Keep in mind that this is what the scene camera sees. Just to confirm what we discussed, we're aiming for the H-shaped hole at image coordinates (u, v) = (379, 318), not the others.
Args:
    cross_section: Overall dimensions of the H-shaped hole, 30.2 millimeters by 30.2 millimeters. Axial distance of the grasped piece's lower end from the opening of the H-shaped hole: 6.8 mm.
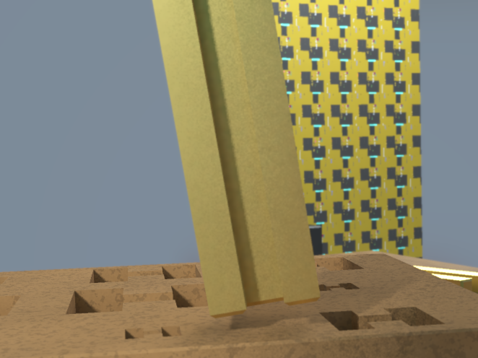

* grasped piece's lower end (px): [265, 301]
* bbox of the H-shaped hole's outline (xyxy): [320, 306, 441, 330]
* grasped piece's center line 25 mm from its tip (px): [250, 213]
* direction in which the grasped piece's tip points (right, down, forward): [0.16, 0.98, 0.16]
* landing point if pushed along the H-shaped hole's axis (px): [266, 324]
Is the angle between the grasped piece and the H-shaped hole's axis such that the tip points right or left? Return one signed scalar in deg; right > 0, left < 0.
8
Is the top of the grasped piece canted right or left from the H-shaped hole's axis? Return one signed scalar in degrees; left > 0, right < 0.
8
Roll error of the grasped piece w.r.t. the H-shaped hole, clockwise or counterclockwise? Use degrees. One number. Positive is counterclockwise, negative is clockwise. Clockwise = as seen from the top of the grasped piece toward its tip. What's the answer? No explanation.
-7
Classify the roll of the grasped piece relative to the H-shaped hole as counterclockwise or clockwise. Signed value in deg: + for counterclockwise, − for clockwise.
-7
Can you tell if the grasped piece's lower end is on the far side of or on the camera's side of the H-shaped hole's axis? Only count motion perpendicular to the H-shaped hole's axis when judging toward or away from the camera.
camera's side
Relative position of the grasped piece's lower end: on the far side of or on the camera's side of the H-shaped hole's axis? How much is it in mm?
5.5 mm to the camera's side
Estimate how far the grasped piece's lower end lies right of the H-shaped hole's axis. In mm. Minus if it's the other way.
-32.3
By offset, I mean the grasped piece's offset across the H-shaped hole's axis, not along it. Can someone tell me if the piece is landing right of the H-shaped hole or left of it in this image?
It's landing left of it.
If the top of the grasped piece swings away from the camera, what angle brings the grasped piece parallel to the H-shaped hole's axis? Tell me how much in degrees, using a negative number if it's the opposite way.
1
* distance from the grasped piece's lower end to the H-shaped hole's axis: 32.8 mm
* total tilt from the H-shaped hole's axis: 8 degrees
